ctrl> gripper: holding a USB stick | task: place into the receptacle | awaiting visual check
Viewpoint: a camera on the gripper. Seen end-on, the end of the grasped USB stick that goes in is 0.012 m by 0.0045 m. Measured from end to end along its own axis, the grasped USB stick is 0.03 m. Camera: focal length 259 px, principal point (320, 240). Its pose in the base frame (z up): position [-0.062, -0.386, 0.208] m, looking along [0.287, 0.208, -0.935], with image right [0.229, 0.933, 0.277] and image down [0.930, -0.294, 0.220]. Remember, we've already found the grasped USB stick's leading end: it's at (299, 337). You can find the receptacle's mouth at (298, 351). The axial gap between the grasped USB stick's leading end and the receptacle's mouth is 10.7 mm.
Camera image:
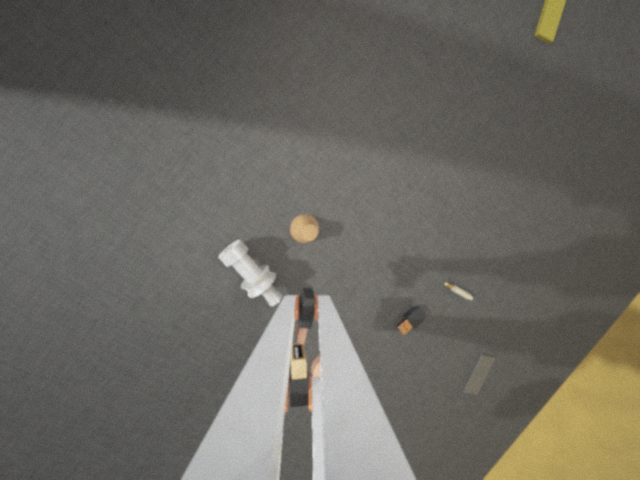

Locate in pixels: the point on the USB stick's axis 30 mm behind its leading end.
(309, 293)

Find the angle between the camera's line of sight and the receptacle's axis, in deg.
52°

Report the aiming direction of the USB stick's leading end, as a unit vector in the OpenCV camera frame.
[-0.20, 0.95, 0.22]

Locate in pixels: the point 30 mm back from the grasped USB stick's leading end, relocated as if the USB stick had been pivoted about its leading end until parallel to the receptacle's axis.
(299, 292)

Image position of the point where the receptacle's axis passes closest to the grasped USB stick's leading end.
(297, 336)

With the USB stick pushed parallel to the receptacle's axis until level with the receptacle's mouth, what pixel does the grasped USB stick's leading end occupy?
(300, 352)

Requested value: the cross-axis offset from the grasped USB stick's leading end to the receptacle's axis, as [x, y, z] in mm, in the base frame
[-0.3, -0.9, -1.8]

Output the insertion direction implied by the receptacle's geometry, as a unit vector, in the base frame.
[0.97, -0.24, -0.03]

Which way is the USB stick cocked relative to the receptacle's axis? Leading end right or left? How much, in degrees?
left, 11°

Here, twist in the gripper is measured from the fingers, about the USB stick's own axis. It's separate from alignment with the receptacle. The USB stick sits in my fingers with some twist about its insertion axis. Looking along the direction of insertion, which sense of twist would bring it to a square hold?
Clockwise

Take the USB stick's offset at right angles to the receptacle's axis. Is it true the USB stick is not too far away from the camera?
Yes

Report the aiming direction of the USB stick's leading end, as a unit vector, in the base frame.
[0.91, -0.42, -0.05]
